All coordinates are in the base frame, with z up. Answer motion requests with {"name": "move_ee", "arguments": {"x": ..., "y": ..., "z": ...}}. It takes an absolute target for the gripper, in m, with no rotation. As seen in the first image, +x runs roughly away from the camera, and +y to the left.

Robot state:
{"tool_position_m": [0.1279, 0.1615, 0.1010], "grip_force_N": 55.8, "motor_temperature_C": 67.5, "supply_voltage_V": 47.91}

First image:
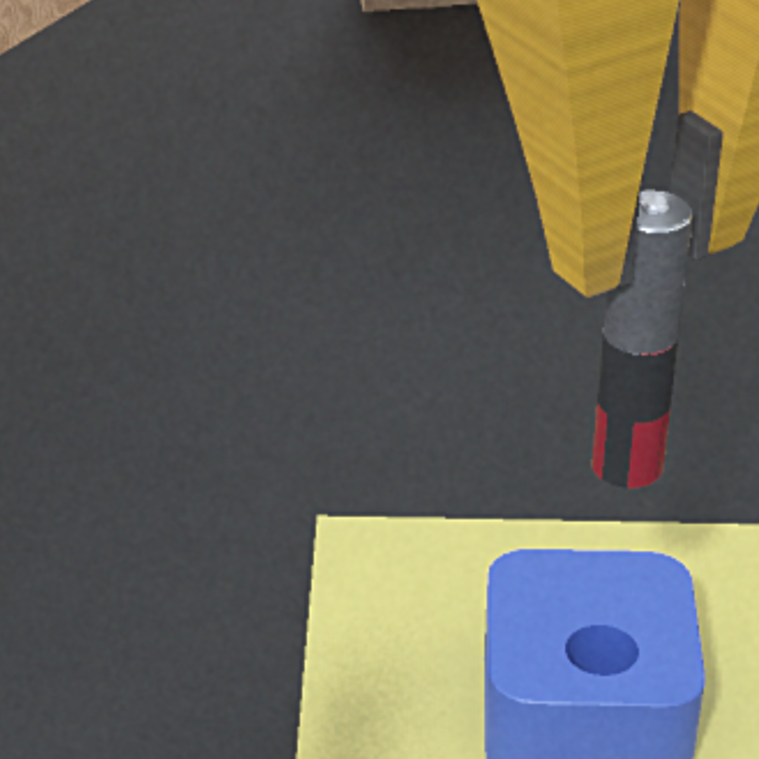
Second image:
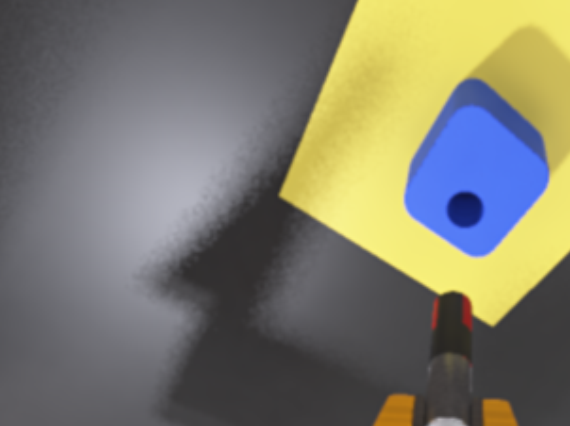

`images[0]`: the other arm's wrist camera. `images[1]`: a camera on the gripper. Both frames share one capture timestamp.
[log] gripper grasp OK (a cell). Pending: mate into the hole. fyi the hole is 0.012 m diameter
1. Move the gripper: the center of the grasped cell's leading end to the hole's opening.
{"name": "move_ee", "arguments": {"x": 0.1328, "y": 0.1620, "z": 0.0593}}
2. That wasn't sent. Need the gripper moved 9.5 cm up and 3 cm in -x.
{"name": "move_ee", "arguments": {"x": 0.0979, "y": 0.1615, "z": 0.1960}}
